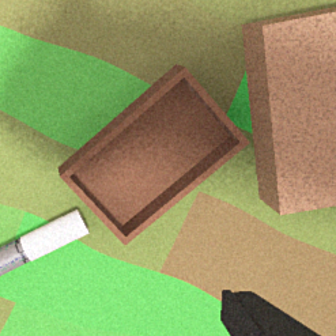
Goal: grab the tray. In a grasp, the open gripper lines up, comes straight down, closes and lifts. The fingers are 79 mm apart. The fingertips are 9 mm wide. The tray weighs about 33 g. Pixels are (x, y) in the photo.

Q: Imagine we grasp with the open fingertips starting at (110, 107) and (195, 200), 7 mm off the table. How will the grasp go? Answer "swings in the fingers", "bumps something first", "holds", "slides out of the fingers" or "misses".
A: holds
